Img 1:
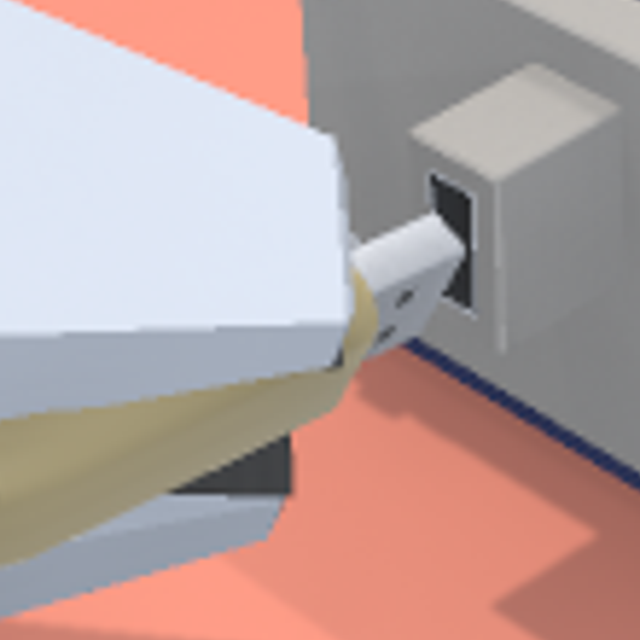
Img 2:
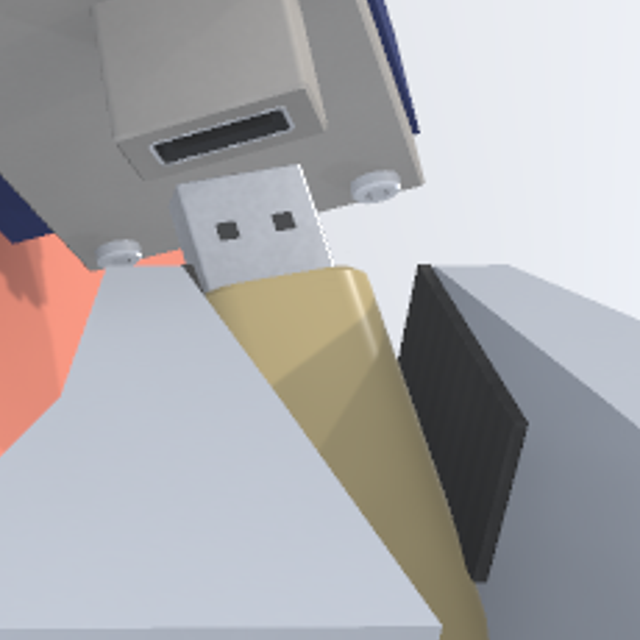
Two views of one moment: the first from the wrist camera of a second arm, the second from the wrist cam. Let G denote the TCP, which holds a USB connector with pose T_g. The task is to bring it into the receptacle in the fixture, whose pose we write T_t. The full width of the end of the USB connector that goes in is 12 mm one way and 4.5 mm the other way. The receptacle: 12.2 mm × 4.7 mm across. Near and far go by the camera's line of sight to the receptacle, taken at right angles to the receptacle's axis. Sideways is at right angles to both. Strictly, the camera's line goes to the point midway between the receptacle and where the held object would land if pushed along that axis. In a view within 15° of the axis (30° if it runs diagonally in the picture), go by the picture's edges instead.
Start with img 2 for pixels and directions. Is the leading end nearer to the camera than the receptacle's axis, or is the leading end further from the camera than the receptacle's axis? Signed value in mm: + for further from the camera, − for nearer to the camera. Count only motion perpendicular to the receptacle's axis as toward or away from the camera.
1.4
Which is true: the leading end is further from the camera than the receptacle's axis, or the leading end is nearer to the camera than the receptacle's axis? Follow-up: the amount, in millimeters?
1.4 mm further
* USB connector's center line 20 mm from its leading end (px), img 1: [247, 357]
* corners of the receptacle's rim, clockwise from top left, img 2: [151, 145], [280, 108], [291, 128], [165, 164]
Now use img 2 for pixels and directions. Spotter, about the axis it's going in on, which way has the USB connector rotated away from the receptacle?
Clockwise
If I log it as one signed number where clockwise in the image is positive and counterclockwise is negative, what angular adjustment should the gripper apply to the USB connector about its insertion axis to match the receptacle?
-25°
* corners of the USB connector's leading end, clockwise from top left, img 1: [435, 209], [469, 249], [420, 335], [388, 295]
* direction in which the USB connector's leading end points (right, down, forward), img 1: [0.79, -0.29, 0.54]
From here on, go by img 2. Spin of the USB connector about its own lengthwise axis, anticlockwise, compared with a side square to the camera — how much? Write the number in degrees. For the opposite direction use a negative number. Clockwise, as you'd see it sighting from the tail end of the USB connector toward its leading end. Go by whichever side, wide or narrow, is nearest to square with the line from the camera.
-20
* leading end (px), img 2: [233, 183]
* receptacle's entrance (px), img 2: [221, 137]
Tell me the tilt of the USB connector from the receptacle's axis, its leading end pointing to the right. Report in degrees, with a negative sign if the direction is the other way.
-6
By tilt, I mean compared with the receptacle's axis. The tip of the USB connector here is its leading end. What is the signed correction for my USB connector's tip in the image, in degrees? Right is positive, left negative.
6°
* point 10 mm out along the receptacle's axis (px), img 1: [366, 294]
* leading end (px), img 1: [428, 272]
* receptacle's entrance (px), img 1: [453, 244]
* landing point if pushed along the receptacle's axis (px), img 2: [224, 143]
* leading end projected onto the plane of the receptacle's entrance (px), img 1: [465, 251]
